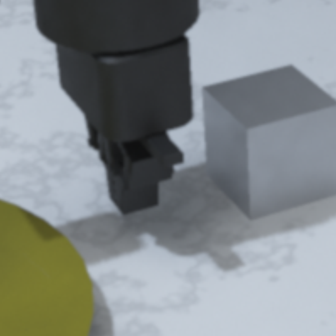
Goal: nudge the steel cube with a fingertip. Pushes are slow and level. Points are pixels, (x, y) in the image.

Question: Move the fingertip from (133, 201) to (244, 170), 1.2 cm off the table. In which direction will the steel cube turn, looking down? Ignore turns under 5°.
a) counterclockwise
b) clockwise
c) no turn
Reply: c
